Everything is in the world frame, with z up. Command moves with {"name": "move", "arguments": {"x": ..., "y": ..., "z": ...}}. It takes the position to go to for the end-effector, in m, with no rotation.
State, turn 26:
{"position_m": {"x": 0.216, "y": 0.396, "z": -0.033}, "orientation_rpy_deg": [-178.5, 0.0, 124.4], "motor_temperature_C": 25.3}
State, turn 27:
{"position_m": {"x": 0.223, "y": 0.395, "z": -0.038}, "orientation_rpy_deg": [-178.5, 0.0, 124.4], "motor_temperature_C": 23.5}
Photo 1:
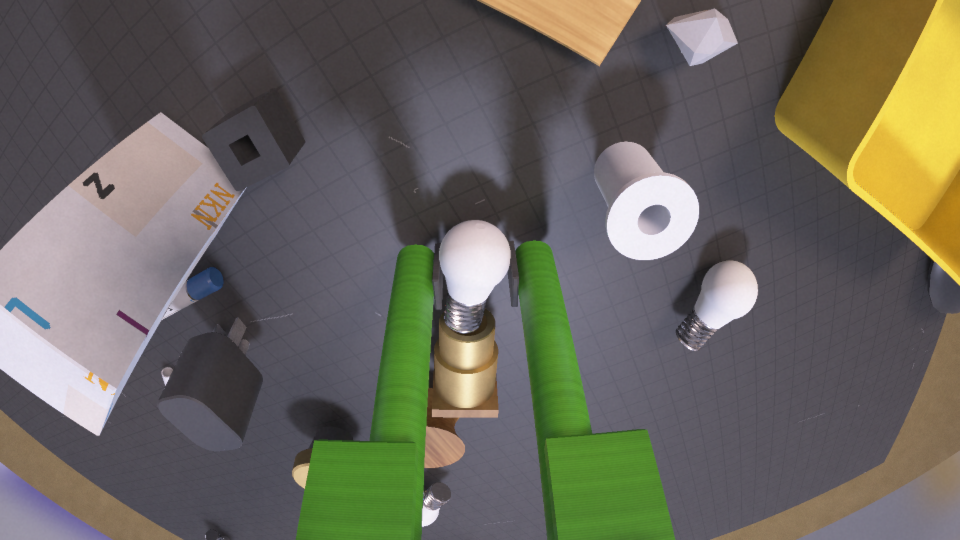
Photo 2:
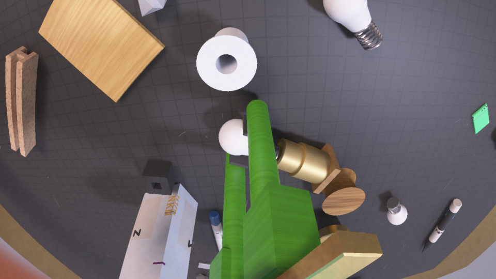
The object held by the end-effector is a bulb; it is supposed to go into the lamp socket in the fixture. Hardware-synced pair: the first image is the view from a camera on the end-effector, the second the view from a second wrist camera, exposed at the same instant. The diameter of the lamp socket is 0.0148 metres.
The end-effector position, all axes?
{"x": 0.223, "y": 0.395, "z": -0.038}

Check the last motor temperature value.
23.5 C

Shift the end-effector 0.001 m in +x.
{"name": "move", "arguments": {"x": 0.224, "y": 0.395, "z": -0.038}}
